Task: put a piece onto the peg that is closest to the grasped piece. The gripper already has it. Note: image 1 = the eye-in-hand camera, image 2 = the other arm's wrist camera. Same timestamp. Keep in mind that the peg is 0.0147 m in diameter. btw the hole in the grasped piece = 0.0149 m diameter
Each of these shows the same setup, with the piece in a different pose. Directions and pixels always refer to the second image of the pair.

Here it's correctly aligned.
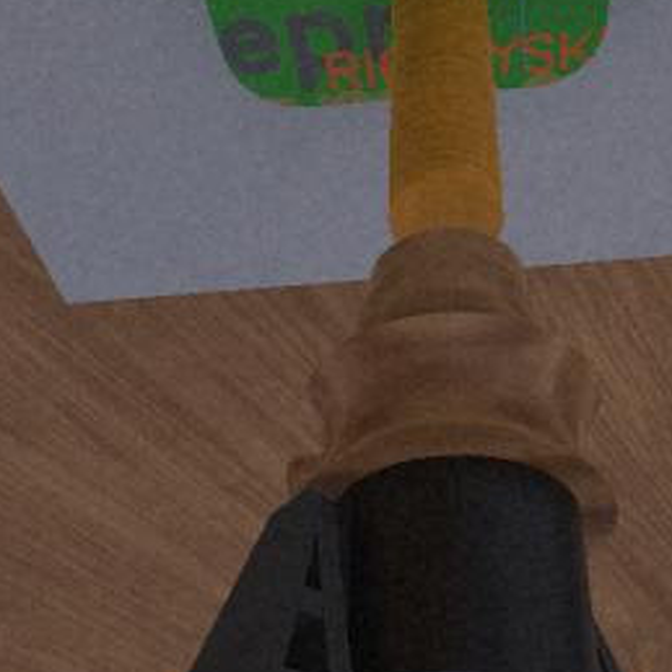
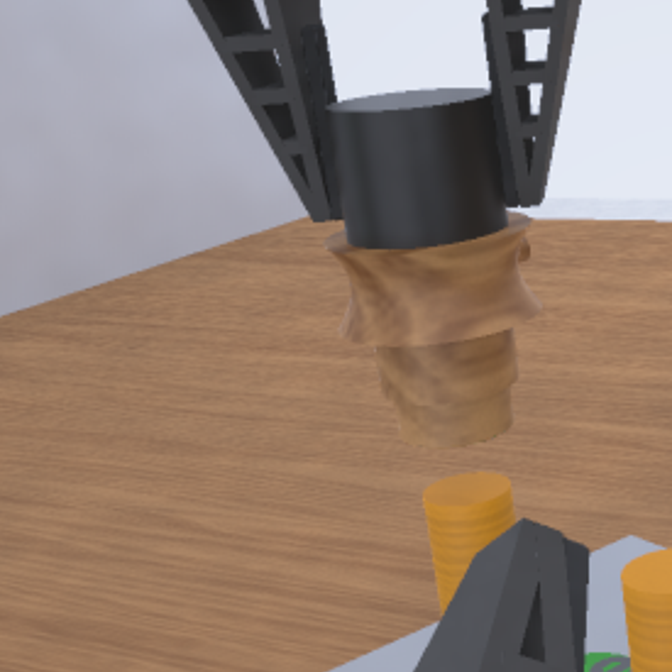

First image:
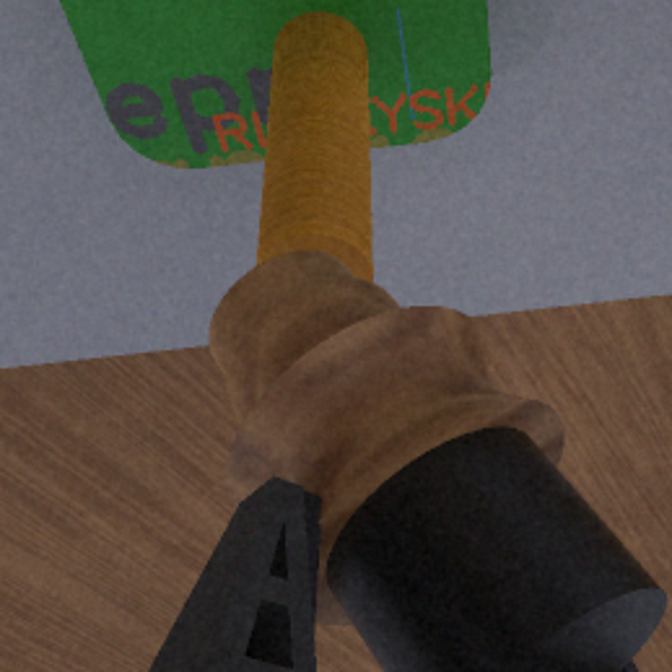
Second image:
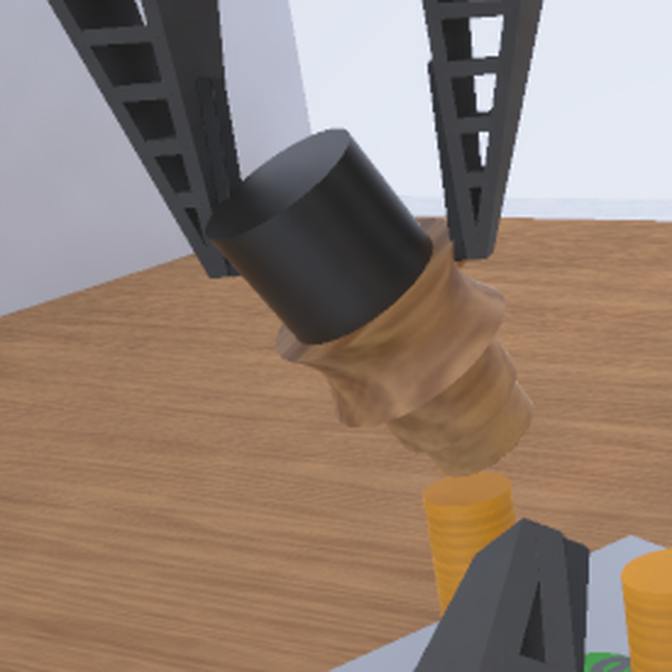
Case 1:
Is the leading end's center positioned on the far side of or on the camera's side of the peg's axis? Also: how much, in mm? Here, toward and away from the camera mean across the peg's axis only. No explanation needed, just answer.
1.3 mm to the camera's side
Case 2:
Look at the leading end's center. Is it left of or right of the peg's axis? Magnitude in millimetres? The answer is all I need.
4.4 mm right
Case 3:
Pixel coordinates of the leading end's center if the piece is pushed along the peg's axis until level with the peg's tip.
[493, 487]
